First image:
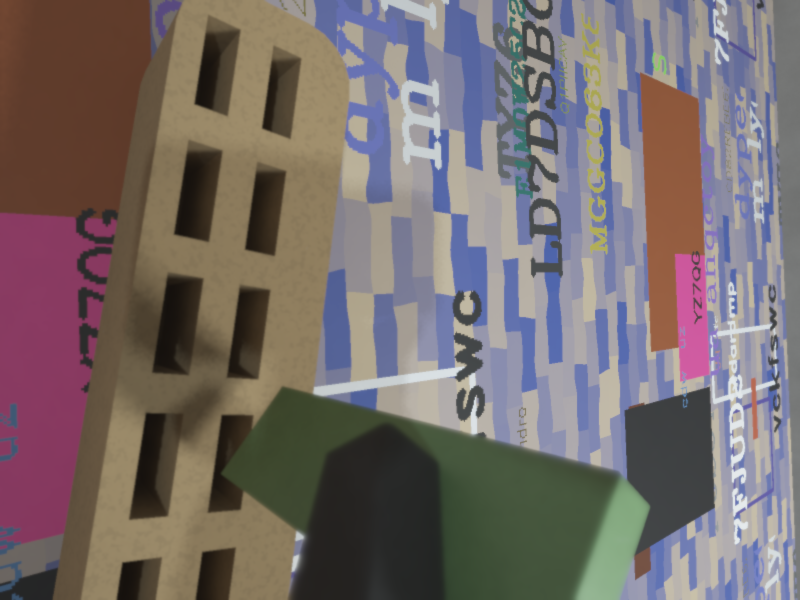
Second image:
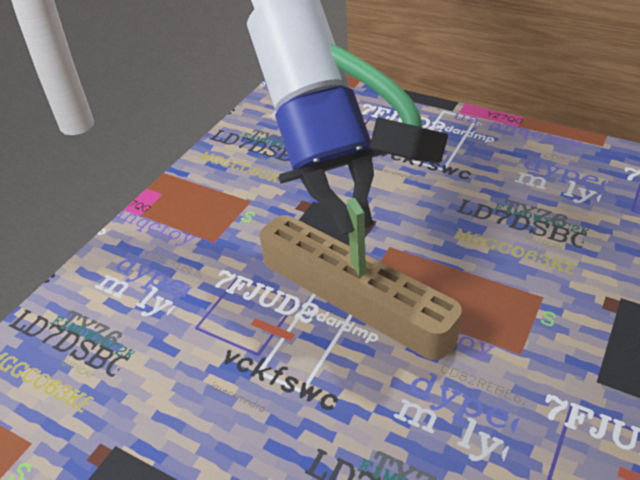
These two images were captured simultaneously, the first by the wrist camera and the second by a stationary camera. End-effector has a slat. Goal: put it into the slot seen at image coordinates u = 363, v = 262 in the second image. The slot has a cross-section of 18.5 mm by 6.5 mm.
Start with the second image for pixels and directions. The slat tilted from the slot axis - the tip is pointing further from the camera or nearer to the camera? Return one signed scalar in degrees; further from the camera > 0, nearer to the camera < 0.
0
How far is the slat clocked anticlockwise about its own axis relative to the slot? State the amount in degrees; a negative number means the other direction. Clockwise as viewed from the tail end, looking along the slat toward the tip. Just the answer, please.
-31
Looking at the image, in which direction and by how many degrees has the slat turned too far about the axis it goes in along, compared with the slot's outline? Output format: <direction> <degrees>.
clockwise 31
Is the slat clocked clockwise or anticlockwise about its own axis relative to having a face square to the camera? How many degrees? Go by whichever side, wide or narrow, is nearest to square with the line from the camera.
21° anticlockwise
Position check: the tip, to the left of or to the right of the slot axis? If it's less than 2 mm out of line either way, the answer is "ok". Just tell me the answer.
Left
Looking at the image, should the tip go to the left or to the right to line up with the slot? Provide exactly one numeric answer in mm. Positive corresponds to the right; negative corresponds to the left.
4
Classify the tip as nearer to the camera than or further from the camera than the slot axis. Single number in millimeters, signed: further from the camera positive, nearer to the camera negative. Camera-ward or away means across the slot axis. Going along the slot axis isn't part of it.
-16
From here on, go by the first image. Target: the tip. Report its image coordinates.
[265, 436]
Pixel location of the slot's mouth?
[157, 465]
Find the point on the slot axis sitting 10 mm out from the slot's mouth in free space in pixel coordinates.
[170, 478]
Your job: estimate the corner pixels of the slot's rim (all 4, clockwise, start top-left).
[145, 412], [183, 413], [168, 516], [128, 520]
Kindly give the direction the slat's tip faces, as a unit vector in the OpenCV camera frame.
[-0.60, 0.03, 0.80]
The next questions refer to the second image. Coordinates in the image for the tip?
[358, 268]
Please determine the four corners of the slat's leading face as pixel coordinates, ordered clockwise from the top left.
[350, 261], [357, 259], [366, 274], [359, 276]
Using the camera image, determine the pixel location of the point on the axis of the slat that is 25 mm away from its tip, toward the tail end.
[357, 246]
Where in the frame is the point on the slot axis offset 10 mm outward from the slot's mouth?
[362, 254]
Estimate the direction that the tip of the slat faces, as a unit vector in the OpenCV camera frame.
[0.06, 0.71, 0.70]
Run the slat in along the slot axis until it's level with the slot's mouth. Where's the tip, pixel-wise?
[358, 276]
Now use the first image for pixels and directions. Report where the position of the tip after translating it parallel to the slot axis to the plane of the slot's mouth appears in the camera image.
[244, 427]
